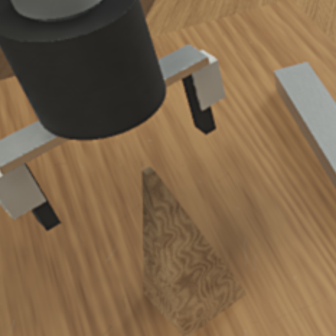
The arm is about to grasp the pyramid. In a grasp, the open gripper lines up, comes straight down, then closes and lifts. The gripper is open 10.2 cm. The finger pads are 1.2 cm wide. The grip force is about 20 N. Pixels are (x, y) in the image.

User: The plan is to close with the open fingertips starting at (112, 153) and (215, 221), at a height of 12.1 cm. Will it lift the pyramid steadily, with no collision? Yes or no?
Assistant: Yes
